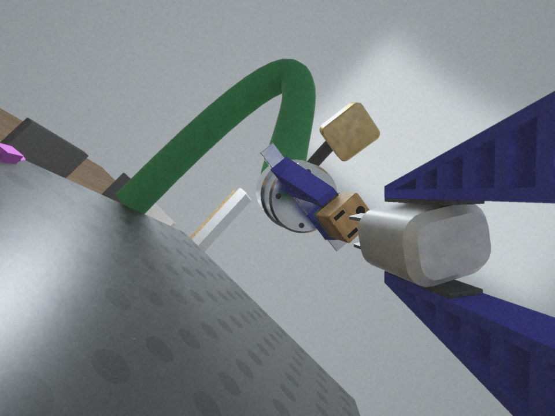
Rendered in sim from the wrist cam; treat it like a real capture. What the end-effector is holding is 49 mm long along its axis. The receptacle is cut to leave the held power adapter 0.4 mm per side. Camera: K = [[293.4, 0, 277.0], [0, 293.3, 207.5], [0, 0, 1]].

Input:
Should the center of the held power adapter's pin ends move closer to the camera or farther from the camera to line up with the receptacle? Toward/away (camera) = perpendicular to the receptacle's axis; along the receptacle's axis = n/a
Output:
farther
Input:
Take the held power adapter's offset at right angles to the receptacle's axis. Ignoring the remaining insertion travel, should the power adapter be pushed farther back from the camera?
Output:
Yes.
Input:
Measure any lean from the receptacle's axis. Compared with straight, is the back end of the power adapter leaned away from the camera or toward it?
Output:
Toward the camera
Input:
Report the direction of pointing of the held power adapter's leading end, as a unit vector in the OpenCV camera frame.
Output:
[-0.23, -0.04, 0.97]
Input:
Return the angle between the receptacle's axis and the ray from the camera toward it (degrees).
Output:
30 deg
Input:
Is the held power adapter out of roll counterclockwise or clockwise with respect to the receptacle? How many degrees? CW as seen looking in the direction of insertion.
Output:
clockwise, 28 deg
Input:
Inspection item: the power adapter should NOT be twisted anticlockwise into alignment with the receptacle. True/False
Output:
False
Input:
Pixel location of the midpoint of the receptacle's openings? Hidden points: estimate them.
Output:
(352, 218)
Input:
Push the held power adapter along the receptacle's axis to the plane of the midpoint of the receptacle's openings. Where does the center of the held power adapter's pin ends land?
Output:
(341, 222)
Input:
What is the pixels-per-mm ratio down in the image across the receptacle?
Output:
1.8
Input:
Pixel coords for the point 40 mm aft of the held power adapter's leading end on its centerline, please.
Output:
(433, 241)
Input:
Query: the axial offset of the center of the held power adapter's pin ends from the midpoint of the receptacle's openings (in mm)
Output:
25.3 mm
